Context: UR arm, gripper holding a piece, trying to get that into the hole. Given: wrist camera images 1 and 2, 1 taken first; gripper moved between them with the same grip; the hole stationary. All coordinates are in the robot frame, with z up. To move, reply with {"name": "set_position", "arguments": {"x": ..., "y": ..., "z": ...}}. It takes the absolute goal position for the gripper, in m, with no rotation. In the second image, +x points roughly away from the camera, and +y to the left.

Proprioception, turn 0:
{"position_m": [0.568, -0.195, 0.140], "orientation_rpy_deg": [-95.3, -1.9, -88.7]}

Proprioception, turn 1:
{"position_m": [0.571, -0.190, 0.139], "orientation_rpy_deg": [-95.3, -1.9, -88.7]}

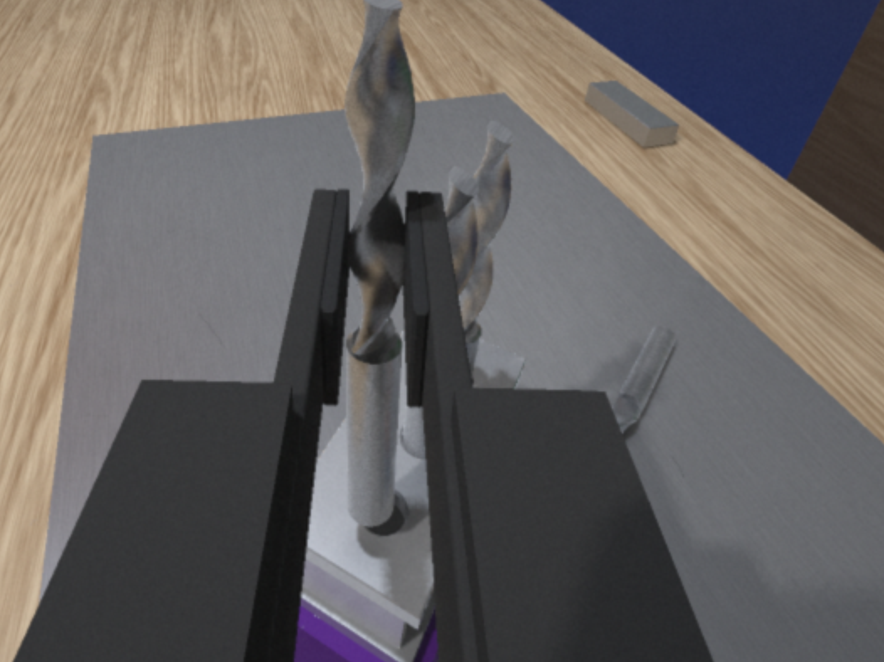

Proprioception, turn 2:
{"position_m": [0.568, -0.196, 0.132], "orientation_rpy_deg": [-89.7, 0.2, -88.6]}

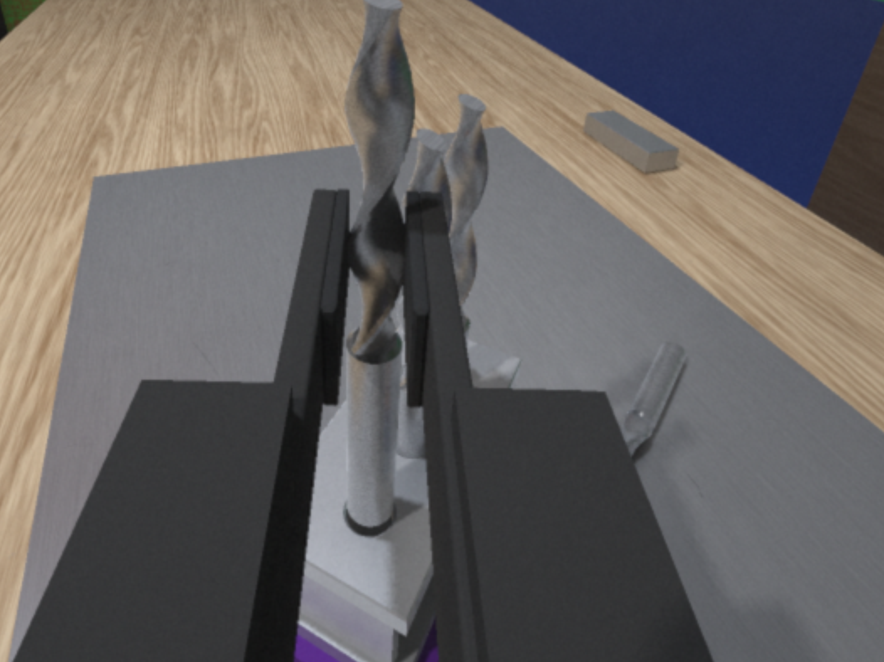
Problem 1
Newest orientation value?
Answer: [-89.7, 0.2, -88.6]
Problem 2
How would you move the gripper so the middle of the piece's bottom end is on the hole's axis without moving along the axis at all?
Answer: {"name": "set_position", "arguments": {"x": 0.568, "y": -0.196, "z": 0.132}}
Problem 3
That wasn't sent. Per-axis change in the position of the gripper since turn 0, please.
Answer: [0.000, -0.001, -0.008]
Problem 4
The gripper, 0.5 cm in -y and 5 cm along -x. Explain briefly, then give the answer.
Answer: Now at [0.568, -0.196, 0.132]
Move by [-0.050, -0.005, 0.000]
x: 0.568 - 0.050 = 0.518
y: -0.196 - 0.005 = -0.201
z: 0.132 + 0.000 = 0.132
So: {"name": "set_position", "arguments": {"x": 0.518, "y": -0.201, "z": 0.132}}
